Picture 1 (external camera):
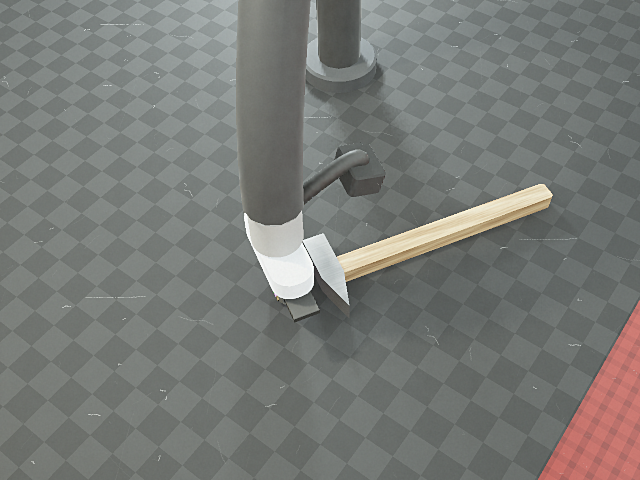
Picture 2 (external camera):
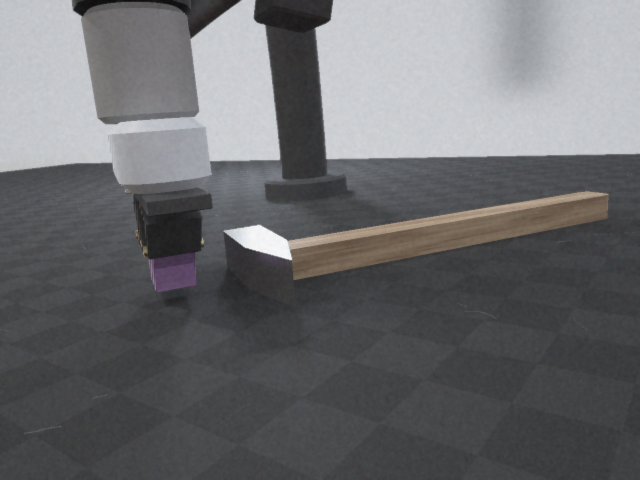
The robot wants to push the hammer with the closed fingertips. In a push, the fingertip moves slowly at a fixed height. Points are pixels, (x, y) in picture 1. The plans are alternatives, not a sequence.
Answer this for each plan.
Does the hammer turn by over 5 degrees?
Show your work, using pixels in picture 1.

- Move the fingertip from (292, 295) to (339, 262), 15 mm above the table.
Center of mass: (345, 263)
Looking along the push, its line passes 3 mm left of the center of mass.
That leaves almost no lever to turn it.
Answer: No.

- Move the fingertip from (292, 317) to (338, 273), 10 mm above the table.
Center of mass: (345, 263)
Looking along the push, its line passes 2 mm right of the center of mass.
That leaves almost no lever to turn it.
Answer: No.

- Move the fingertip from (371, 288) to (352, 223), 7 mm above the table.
Center of mass: (345, 263)
Looking along the push, its line passes 18 mm right of the center of mass.
Pushing on the right turns it counterclockwise.
Answer: Yes.

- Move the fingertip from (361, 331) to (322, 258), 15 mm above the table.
Center of mass: (345, 263)
Looking along the push, its line passes 19 mm left of the center of mass.
Pushing on the left turns it clockwise.
Answer: Yes.

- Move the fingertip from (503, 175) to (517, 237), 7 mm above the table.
Center of mass: (345, 263)
Looking along the push, its line passes 170 mm left of the center of mass.
Pushing on the left turns it clockwise.
Answer: Yes.

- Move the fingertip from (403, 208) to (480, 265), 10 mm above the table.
Center of mass: (345, 263)
Looking along the push, its line passes 90 mm left of the center of mass.
Pushing on the left turns it clockwise.
Answer: Yes.
